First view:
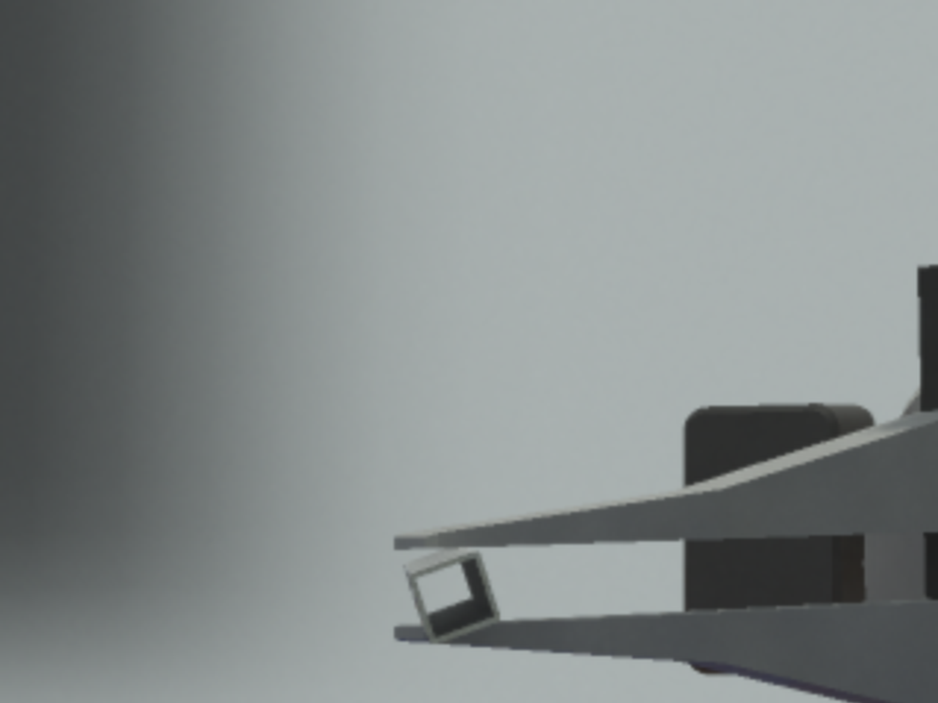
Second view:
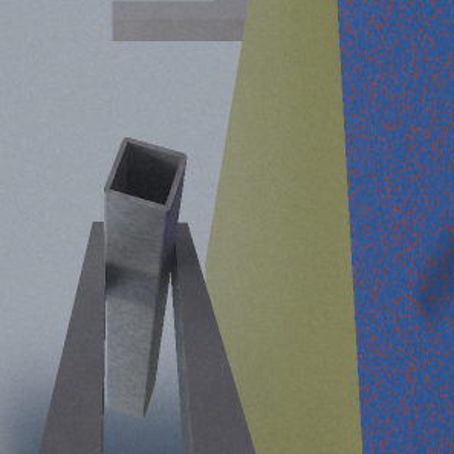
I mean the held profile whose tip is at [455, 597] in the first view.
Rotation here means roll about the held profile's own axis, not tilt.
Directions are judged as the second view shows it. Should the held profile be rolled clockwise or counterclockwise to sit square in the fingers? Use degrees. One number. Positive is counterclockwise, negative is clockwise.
18

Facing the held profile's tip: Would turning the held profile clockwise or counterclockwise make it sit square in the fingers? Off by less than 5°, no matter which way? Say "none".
clockwise

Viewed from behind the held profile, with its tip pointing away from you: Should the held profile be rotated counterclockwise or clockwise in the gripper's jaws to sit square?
counterclockwise
